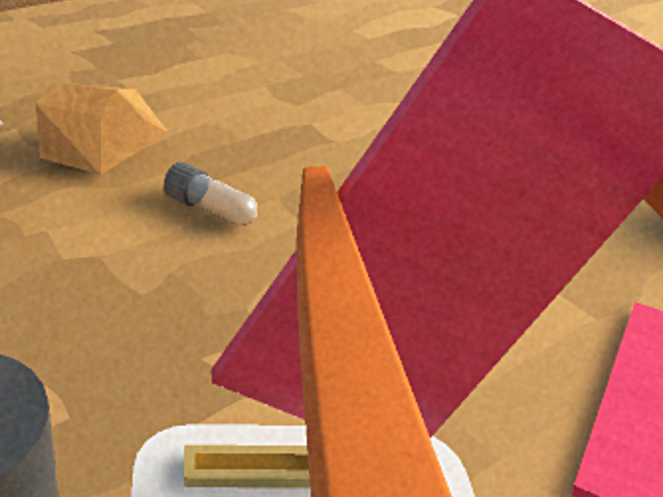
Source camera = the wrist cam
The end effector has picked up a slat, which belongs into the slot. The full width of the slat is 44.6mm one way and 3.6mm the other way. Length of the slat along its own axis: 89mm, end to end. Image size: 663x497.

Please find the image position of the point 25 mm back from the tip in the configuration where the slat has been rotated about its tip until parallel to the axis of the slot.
(322, 314)

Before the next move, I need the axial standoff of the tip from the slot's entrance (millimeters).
12 mm

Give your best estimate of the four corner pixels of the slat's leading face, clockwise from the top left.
(210, 370), (404, 448), (409, 462), (211, 383)

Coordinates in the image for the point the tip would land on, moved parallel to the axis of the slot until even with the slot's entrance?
(307, 461)

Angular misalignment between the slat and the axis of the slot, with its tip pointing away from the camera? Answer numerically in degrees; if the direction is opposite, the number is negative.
-9

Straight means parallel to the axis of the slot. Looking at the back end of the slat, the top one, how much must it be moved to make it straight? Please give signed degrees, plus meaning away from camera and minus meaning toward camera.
-9°

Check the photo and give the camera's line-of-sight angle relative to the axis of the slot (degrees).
42 degrees

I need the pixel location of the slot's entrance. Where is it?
(308, 461)

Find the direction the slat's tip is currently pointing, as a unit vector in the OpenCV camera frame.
[-0.48, 0.79, 0.38]

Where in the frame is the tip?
(312, 417)

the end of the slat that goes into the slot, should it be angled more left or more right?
right

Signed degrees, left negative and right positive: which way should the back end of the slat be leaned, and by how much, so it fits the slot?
-27°

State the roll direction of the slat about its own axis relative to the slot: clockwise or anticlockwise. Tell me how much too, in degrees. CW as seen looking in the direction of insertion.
Anticlockwise, 2 degrees

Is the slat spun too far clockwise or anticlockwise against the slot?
anticlockwise

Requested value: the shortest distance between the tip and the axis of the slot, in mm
0 mm
